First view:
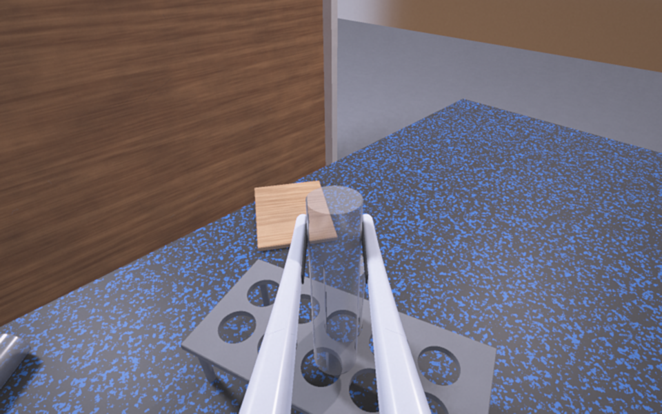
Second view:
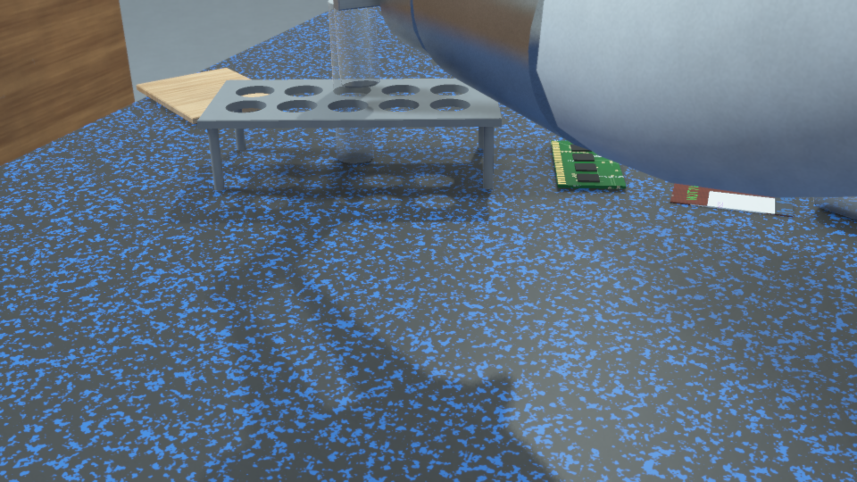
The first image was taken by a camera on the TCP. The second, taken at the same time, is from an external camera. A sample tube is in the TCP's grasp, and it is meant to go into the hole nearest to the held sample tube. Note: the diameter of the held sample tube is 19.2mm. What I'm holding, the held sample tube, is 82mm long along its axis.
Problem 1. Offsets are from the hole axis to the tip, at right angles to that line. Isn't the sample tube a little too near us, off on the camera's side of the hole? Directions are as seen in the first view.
Yes

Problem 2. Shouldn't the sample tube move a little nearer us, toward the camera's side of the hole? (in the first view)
No

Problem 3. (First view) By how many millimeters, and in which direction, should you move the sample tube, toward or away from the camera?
1.6 mm away from the camera

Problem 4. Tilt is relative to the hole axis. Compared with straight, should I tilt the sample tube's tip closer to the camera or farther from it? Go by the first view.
Farther from the camera.

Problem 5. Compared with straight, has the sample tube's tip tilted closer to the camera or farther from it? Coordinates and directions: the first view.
Closer to the camera.

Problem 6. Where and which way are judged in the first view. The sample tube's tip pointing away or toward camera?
toward

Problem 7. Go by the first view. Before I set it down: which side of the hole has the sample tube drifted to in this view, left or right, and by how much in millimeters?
Right, 6.5 millimeters

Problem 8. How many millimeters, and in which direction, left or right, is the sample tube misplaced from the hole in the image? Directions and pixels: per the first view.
6.5 mm, right

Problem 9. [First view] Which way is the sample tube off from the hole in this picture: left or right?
right
